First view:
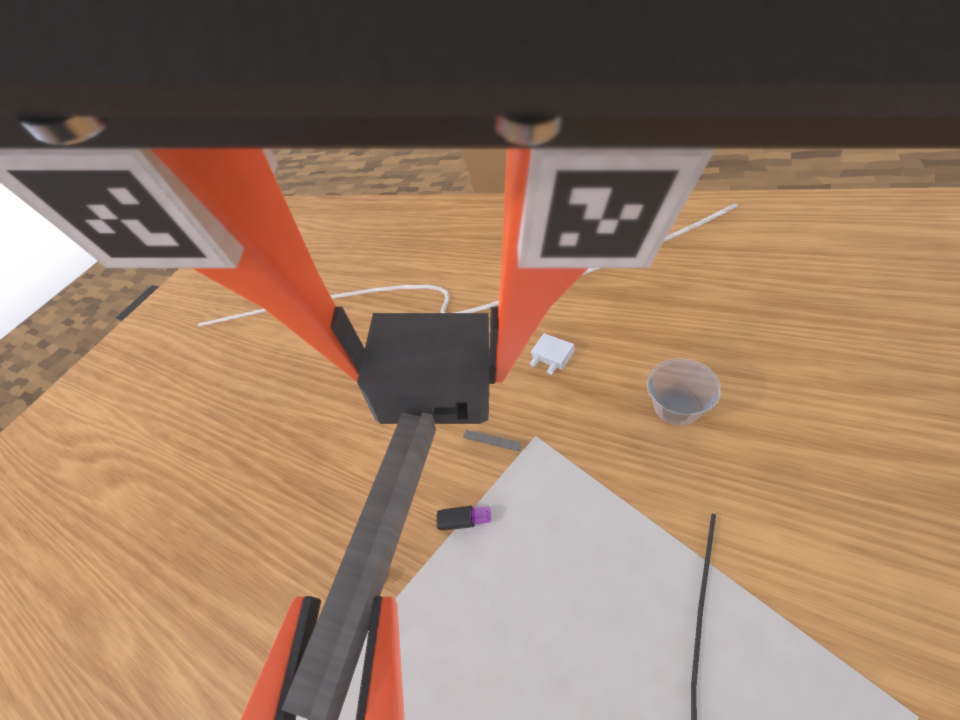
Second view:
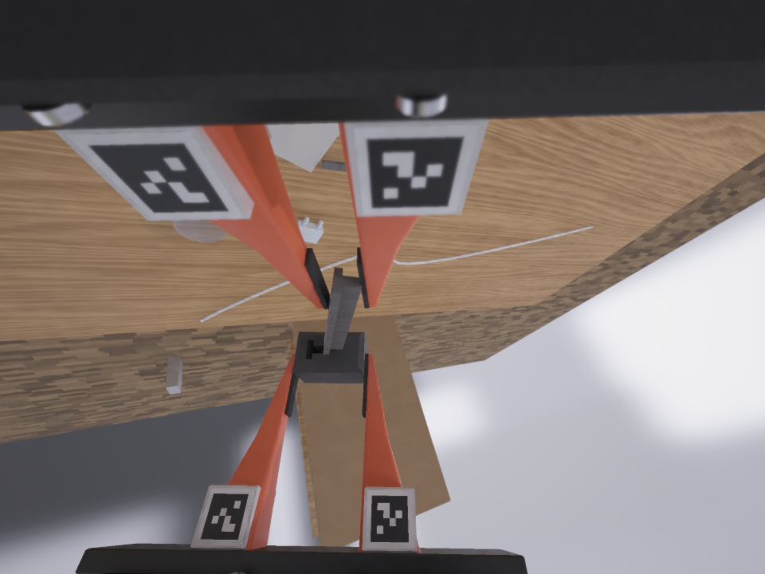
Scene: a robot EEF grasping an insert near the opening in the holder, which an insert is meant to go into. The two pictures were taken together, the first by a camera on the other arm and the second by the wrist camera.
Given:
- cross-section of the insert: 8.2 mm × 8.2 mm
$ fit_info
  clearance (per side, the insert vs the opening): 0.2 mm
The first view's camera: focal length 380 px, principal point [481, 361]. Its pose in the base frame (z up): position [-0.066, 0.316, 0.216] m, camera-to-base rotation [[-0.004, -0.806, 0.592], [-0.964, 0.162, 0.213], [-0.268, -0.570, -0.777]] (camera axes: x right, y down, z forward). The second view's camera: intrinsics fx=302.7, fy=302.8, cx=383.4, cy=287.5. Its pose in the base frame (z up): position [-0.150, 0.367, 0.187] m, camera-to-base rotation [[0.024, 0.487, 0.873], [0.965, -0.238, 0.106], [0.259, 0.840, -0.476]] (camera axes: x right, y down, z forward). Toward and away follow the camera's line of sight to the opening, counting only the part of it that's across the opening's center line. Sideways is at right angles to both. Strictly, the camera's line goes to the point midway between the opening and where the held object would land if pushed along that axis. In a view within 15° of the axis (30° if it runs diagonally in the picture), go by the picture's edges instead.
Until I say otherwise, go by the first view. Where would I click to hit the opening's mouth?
[450, 411]
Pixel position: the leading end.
[418, 419]
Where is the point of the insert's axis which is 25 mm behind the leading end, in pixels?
[380, 522]
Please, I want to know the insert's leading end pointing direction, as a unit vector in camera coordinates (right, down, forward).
[0.24, -0.79, 0.56]
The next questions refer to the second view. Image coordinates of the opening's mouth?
[316, 349]
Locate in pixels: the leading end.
[333, 345]
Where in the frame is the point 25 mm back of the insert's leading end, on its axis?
[338, 323]
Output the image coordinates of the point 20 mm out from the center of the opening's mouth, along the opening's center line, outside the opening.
[304, 333]
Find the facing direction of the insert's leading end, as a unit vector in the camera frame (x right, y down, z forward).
[-0.22, 0.49, 0.84]
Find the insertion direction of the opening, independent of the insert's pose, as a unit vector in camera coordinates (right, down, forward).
[0.02, 0.49, 0.87]
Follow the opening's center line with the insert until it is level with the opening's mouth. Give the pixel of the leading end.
[333, 346]
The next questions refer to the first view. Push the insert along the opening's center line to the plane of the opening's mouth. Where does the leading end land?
[419, 413]
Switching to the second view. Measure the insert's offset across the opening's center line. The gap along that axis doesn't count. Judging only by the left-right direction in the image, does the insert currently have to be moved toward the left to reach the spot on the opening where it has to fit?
Yes
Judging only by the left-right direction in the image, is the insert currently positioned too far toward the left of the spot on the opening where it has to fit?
No
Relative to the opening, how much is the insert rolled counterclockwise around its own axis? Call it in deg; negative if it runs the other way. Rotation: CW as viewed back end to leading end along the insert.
1.1
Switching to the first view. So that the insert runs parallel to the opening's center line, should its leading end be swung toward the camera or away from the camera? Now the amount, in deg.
3.1 deg away
